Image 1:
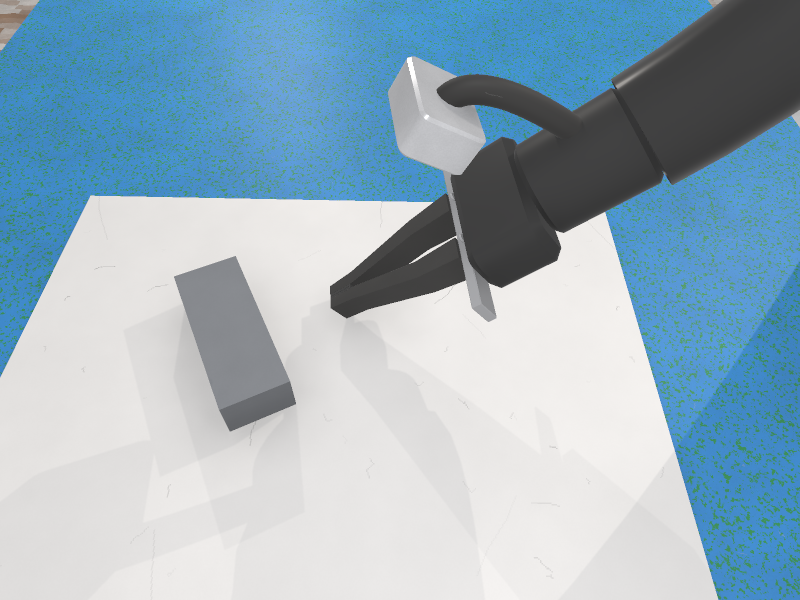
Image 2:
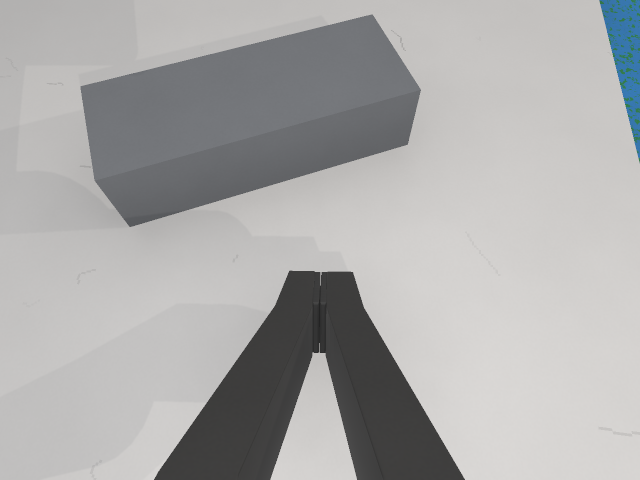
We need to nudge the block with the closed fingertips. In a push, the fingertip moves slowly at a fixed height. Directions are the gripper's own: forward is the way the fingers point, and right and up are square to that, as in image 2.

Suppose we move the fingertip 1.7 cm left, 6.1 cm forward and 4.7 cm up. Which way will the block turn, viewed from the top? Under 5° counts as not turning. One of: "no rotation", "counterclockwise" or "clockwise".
counterclockwise
